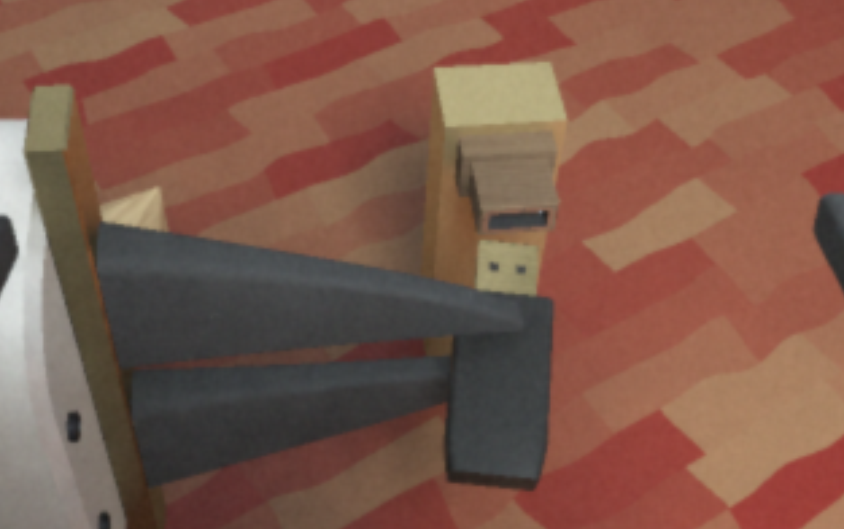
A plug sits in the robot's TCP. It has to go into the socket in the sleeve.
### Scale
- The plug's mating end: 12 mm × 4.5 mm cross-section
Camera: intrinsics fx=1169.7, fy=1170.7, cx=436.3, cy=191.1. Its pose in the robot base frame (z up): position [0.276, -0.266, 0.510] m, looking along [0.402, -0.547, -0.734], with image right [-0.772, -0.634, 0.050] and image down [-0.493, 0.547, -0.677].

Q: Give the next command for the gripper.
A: Tilt the plug's tail end 15 deg to the right and 12 deg nearer to the camera, pivoting on its leading end. Shift the plug 3.3 mm to the right and 0.7 mm further from the camera. Then guide it straight in.

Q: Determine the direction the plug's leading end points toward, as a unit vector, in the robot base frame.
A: [0.55, -0.79, 0.25]

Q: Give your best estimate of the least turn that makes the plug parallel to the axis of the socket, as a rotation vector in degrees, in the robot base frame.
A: [10, 11, 12]
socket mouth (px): (518,220)
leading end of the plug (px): (507,247)
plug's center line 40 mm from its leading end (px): (495,441)
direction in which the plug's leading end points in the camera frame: [0.09, -0.88, 0.47]
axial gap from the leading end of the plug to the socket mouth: 6.7 mm
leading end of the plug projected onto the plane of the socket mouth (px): (502,221)
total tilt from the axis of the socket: 19 deg
